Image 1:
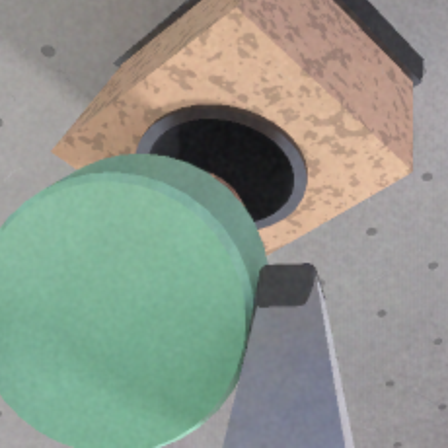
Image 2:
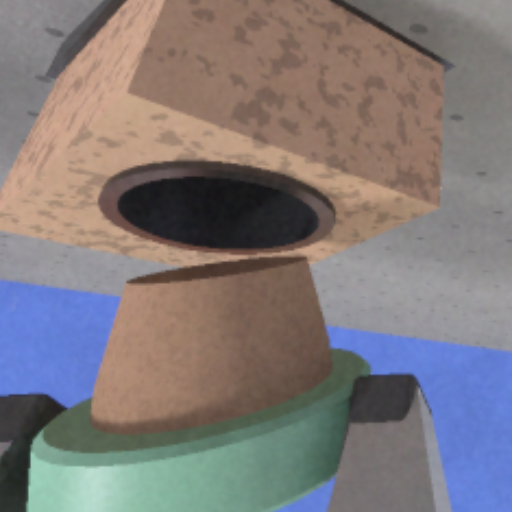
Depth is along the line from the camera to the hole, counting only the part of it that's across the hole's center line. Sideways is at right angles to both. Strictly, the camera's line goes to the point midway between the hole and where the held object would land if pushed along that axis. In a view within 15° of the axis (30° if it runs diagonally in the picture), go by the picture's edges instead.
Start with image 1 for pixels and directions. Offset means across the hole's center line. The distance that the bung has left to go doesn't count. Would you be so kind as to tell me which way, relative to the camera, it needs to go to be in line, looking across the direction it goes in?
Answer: Toward the camera

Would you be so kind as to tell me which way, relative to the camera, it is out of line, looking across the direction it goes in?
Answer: Away from the camera

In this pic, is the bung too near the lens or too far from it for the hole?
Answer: Too far

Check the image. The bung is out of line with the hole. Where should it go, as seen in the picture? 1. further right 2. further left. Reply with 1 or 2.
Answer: 1

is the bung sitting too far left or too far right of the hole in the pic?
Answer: too far left

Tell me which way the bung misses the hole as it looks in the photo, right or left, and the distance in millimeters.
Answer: Left, 1.9 millimeters

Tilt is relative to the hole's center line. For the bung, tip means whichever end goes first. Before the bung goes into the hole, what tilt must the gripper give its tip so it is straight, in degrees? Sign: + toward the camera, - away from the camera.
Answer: +23°

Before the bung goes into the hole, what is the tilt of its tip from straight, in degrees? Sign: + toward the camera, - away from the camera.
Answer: -23°

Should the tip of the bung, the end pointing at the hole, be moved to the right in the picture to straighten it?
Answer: No

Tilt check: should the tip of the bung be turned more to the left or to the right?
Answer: left
